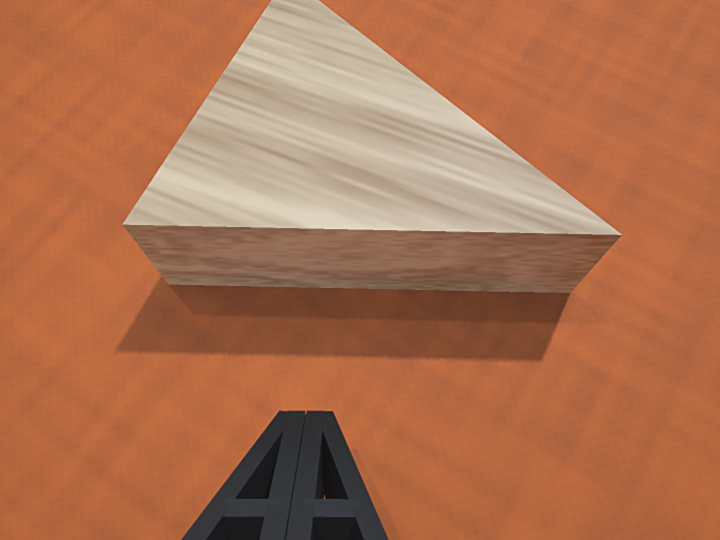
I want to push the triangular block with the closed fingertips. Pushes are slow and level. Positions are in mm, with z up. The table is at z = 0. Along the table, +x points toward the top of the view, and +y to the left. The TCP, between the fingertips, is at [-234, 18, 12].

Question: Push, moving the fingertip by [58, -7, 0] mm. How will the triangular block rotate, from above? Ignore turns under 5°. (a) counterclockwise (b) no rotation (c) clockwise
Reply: b

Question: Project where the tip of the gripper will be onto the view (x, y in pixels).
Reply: [346, 181]
